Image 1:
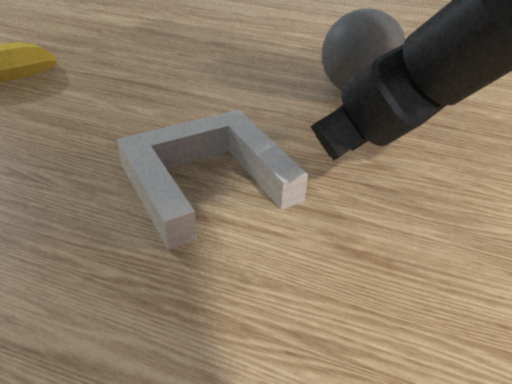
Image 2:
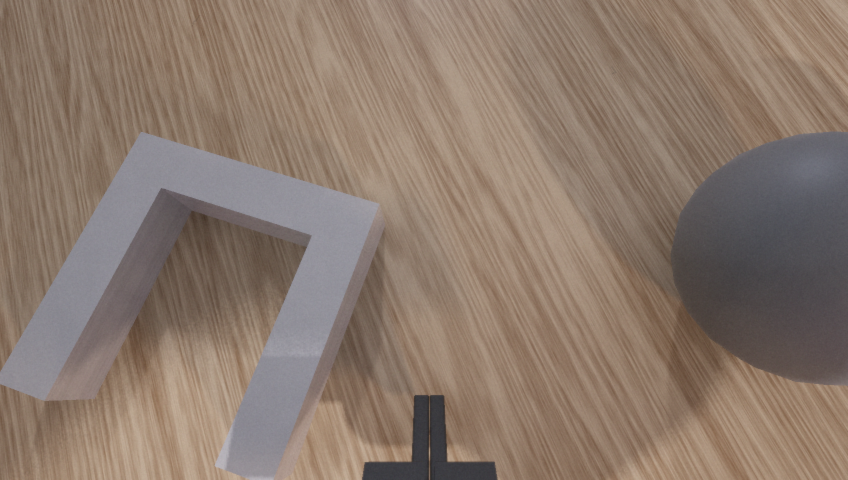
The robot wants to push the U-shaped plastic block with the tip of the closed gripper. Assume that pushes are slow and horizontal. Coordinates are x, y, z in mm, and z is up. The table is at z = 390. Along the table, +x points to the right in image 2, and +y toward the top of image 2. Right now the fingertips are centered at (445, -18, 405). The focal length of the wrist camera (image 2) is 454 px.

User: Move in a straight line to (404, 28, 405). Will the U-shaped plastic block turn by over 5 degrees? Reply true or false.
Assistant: true
